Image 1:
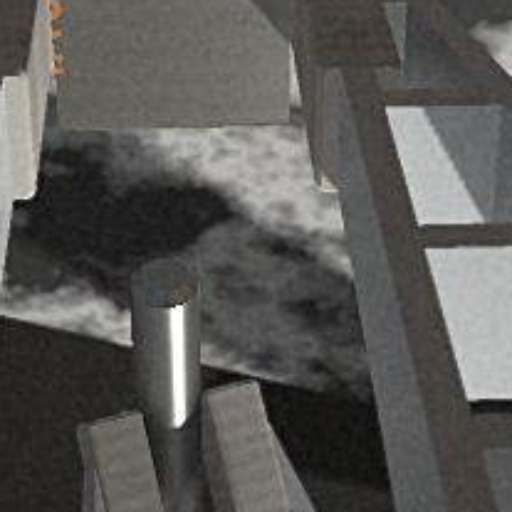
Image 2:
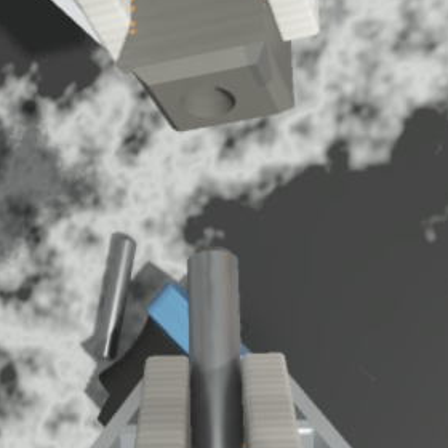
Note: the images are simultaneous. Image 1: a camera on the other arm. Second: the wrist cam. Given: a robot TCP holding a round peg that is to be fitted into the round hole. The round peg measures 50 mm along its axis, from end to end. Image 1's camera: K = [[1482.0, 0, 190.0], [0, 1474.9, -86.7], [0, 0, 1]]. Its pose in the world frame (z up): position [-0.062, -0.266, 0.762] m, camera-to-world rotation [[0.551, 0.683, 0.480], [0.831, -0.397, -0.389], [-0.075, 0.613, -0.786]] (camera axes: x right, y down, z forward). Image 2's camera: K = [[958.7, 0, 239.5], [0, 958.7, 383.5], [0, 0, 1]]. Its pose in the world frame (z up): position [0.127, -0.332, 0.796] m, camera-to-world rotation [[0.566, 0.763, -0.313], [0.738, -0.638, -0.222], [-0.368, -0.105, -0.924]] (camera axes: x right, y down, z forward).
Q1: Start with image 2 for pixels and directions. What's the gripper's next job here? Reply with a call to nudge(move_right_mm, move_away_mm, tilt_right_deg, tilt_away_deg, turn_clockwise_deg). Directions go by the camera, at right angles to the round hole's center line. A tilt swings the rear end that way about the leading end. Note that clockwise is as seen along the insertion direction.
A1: nudge(0.0, 0.0, 0, 0, 0)
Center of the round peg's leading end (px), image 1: (164, 274)
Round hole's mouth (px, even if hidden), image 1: (158, 81)
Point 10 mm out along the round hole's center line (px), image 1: (160, 150)
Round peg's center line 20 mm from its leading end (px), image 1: (167, 387)
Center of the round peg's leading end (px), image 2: (212, 253)
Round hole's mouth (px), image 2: (207, 102)
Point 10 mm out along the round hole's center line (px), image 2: (209, 151)
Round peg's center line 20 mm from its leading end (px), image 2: (215, 363)
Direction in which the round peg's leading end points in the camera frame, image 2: [-0.03, -0.96, 0.27]
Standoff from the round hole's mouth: 30 mm
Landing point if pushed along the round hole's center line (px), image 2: (207, 102)
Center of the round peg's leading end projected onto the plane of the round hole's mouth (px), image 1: (158, 81)
